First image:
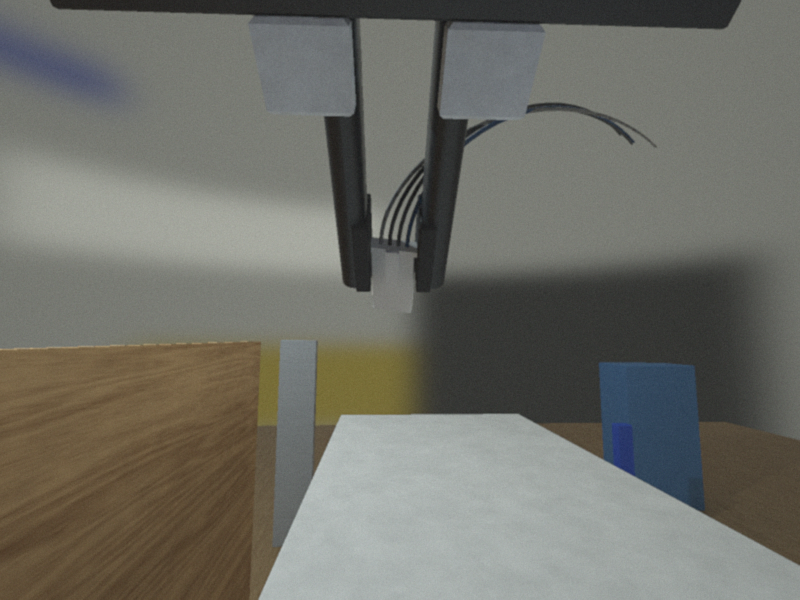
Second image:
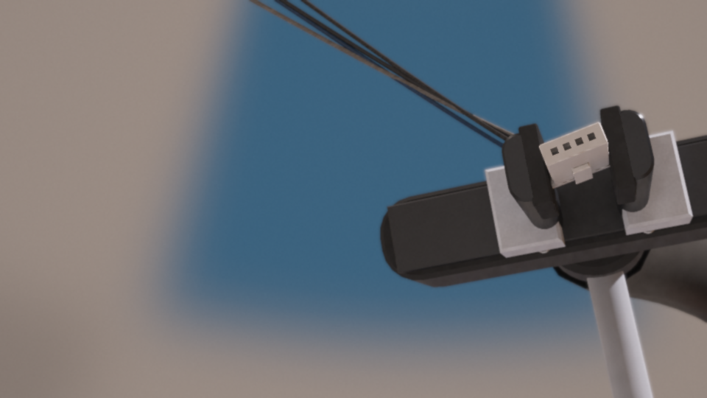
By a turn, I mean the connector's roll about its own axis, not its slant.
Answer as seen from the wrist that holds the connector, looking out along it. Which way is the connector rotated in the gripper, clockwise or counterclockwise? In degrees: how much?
clockwise, 10°

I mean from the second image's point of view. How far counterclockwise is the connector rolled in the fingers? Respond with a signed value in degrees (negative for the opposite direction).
+10

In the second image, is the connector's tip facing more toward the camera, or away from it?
toward

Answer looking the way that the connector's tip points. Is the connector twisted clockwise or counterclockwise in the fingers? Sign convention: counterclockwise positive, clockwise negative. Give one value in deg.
-10
